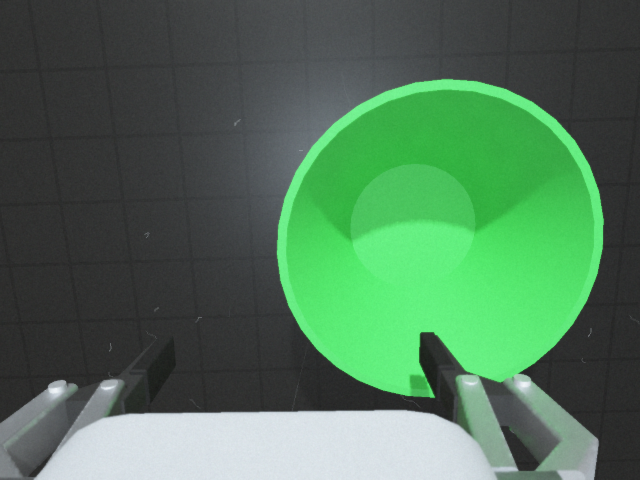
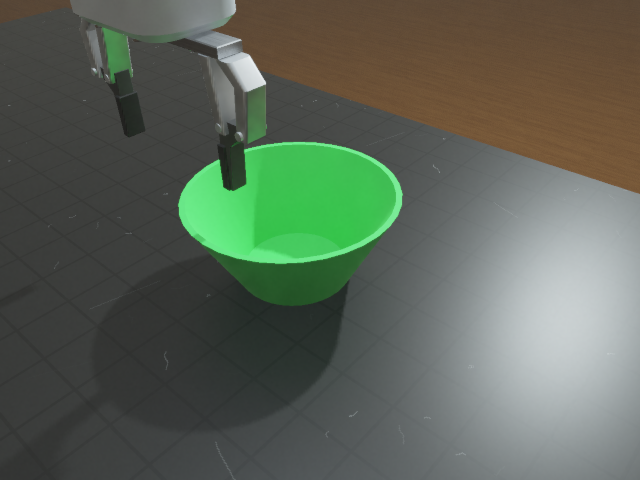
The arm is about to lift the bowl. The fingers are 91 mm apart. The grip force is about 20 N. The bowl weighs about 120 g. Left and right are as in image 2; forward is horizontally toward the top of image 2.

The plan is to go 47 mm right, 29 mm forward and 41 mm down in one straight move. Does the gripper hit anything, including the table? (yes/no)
no
